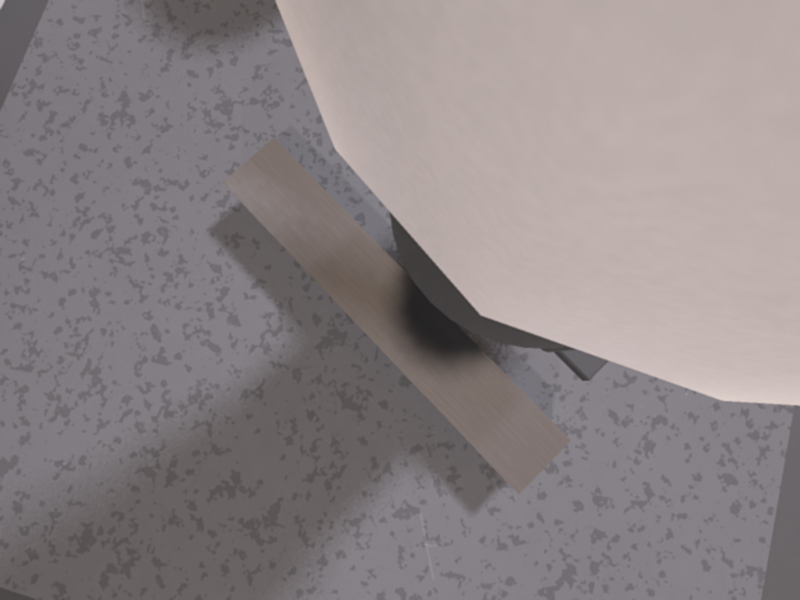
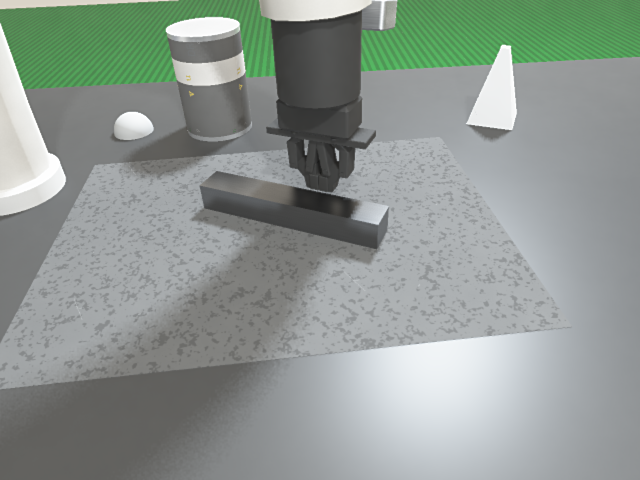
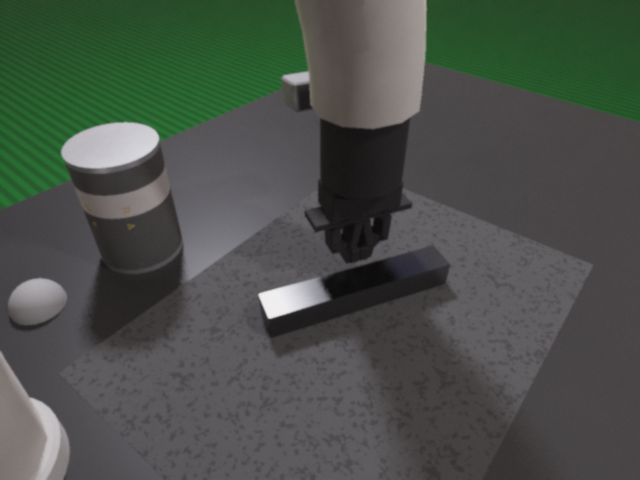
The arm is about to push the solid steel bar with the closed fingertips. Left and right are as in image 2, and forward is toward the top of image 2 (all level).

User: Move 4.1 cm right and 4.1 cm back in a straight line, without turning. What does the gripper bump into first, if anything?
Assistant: The solid steel bar
